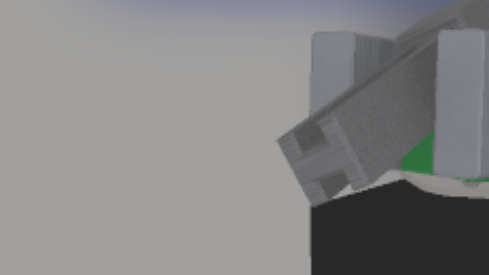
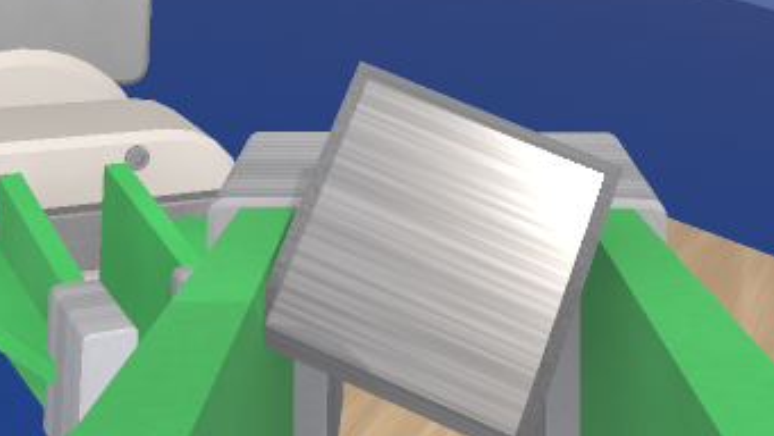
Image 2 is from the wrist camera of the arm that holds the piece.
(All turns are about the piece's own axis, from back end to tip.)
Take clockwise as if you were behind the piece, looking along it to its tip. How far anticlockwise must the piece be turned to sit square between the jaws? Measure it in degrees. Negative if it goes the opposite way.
22
